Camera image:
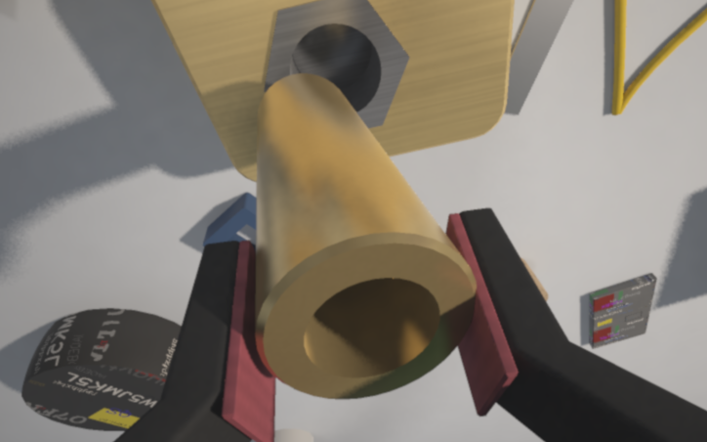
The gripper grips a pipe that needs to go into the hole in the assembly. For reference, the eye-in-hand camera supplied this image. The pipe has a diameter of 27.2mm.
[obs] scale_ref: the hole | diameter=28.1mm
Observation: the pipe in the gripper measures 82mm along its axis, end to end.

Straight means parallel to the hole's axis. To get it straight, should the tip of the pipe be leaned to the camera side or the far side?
Lean it 8° to the camera side.
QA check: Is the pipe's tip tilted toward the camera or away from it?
The tip is tilted 8° away from the camera.
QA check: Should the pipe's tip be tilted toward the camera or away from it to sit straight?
The tip should be tilted 8° toward the camera.
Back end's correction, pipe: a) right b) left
b
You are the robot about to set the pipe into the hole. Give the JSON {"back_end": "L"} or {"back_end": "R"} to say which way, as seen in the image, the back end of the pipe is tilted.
{"back_end": "R"}
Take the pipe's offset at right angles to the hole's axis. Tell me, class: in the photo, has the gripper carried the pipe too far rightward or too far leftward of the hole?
It has carried it too far leftward.
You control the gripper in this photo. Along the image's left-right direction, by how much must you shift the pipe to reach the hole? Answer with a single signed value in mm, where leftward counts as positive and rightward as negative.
-10.1 mm
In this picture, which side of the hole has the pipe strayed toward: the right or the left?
It has strayed toward the left.
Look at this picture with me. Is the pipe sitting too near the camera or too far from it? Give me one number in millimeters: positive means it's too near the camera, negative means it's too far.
-8.2 mm
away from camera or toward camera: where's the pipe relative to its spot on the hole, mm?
away from camera, 8.2 mm
